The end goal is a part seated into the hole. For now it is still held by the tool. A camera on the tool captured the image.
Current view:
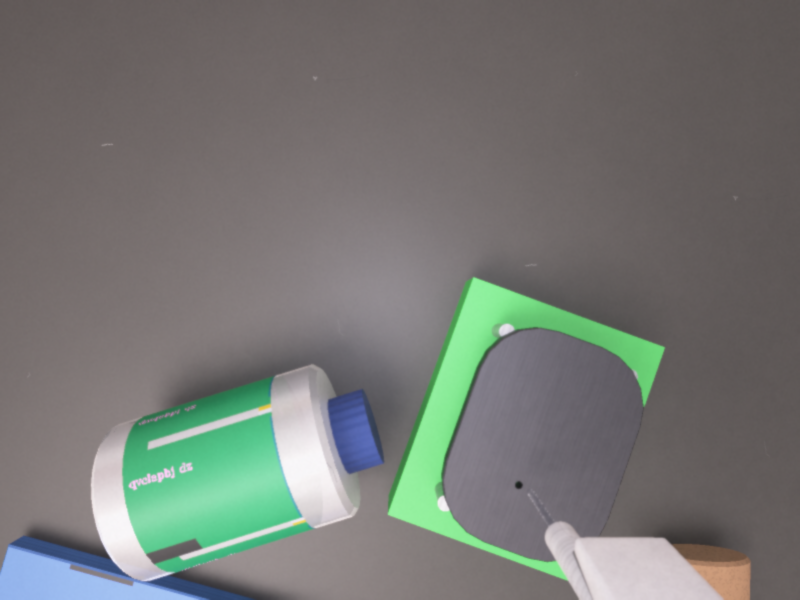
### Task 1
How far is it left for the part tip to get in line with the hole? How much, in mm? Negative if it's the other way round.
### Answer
1.2

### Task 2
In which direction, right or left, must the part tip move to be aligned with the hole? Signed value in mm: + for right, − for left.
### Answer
-1.2

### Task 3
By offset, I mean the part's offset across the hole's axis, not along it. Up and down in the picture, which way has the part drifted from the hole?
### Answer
Up

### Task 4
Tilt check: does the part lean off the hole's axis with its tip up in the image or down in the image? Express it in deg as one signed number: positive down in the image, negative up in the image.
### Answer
-2.5

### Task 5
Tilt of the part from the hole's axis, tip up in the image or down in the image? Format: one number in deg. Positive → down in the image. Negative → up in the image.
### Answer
-2.5

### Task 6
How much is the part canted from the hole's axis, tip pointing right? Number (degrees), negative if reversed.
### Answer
0.3

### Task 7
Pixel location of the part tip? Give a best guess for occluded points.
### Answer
(528, 488)

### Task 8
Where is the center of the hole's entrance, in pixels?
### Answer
(518, 485)

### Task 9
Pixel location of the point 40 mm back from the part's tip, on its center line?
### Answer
(570, 551)

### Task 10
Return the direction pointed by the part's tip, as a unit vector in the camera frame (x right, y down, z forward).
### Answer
[0.00, -0.01, 1.00]

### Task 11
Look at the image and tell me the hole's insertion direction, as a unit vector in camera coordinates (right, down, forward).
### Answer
[-0.01, 0.03, 1.00]

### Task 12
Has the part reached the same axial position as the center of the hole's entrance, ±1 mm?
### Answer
No

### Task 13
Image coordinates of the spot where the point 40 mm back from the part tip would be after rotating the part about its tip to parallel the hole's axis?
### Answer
(571, 543)

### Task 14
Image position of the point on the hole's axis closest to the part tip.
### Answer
(524, 492)

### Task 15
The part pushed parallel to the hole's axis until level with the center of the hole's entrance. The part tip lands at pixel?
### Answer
(522, 481)

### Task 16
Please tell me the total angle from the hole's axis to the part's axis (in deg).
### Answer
2.6 degrees
